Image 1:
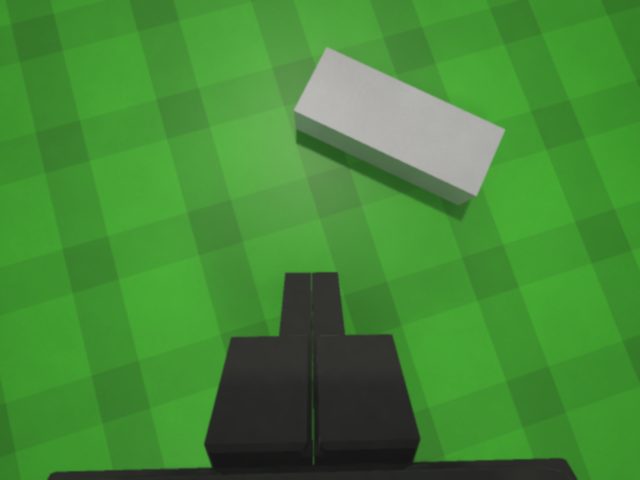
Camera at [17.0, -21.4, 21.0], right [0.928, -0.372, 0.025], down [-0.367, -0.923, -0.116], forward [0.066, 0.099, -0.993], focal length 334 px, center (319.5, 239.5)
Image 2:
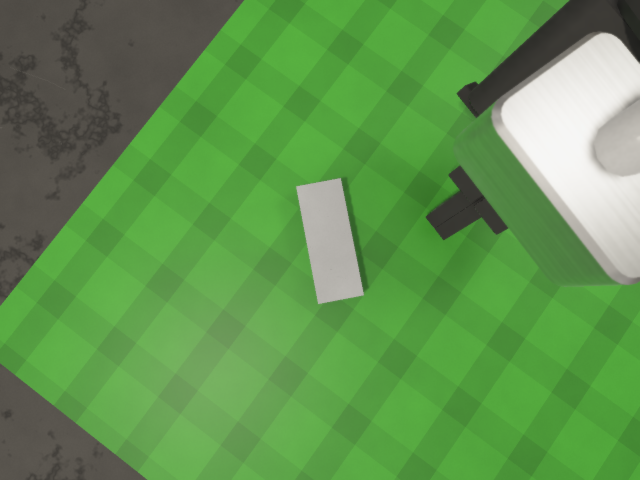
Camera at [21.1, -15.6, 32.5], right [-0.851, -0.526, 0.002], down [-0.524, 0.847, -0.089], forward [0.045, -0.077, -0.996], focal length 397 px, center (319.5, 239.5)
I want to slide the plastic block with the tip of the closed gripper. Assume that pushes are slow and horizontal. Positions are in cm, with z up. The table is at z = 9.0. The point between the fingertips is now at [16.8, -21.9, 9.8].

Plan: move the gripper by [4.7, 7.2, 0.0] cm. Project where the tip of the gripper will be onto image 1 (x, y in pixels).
[358, 58]

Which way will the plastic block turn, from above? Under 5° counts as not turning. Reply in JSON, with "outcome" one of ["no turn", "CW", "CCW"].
{"outcome": "CW"}

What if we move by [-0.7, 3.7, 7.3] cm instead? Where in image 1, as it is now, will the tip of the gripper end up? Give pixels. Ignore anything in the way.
[148, 64]

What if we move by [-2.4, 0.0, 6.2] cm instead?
[158, 376]
